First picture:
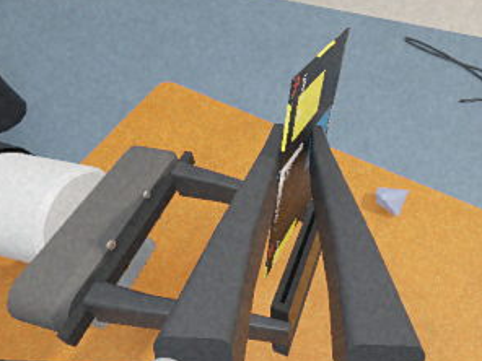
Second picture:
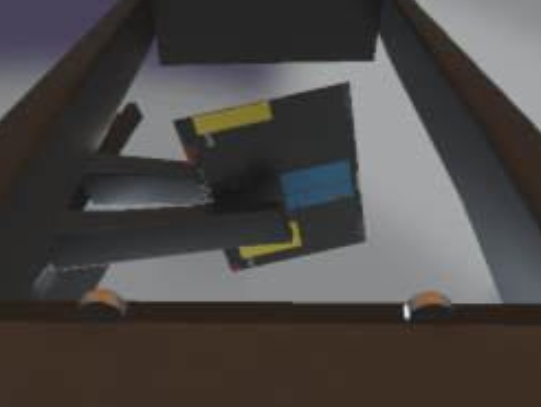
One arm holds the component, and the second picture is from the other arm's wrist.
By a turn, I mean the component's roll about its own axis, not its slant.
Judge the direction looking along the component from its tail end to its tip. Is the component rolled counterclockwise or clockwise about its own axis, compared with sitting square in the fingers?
clockwise
